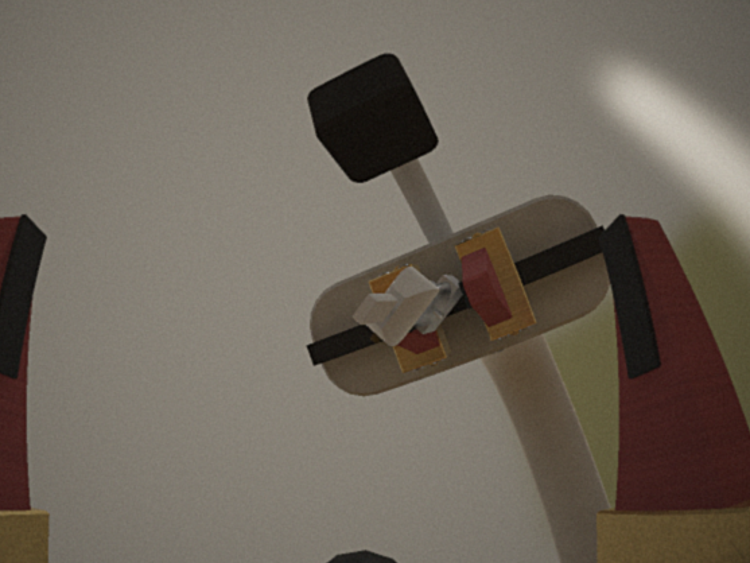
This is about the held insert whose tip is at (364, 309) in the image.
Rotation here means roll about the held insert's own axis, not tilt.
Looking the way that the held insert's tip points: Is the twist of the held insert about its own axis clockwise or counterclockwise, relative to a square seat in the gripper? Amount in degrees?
clockwise, 29.9°

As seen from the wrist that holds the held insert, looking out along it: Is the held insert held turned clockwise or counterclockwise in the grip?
clockwise

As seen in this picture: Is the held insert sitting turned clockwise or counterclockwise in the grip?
counterclockwise

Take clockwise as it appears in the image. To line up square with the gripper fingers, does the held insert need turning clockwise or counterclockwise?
clockwise
